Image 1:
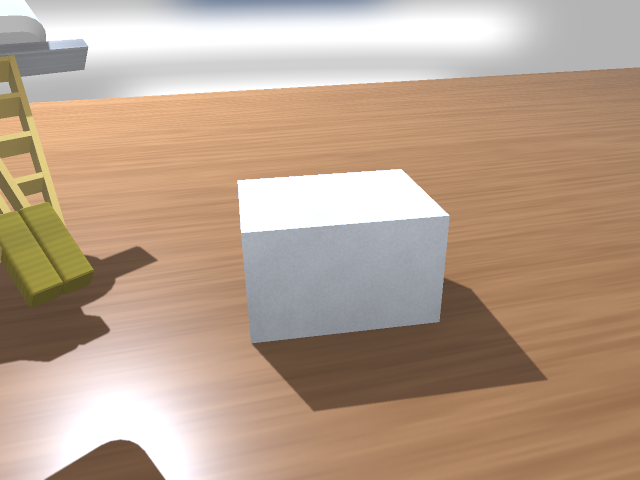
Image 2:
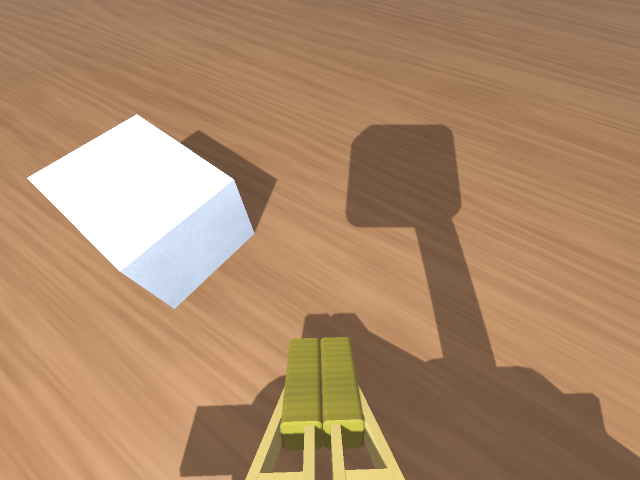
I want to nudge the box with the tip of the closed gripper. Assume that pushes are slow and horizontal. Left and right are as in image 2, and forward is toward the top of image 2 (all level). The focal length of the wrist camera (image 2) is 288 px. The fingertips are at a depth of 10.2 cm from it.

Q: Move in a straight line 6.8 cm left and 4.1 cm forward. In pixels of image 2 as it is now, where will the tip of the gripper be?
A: (161, 247)

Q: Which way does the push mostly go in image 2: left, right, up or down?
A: left

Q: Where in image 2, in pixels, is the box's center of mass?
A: (155, 209)

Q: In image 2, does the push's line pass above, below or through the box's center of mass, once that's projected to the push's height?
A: Below it

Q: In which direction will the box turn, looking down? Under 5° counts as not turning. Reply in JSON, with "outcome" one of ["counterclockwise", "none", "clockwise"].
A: {"outcome": "clockwise"}

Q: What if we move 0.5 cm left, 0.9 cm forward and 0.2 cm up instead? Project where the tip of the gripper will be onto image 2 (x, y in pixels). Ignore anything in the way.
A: (305, 321)
